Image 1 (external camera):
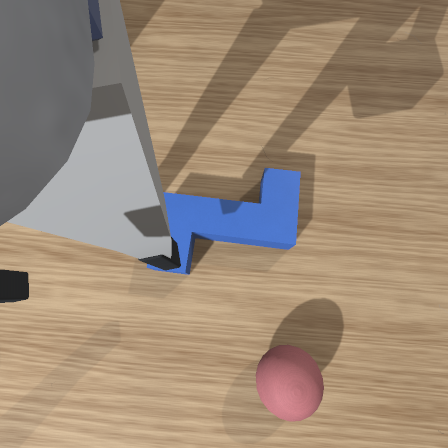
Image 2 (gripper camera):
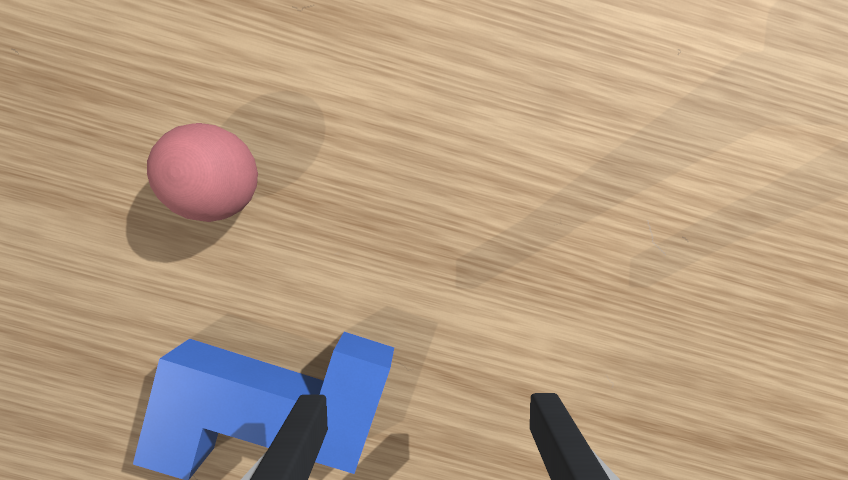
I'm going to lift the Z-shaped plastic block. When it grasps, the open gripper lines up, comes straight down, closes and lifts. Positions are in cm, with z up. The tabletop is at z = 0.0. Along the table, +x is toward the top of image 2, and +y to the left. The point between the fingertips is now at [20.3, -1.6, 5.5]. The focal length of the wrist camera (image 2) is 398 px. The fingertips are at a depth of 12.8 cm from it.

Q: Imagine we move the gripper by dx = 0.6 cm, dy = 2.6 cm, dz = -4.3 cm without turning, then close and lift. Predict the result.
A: It slips out as the fingers close.
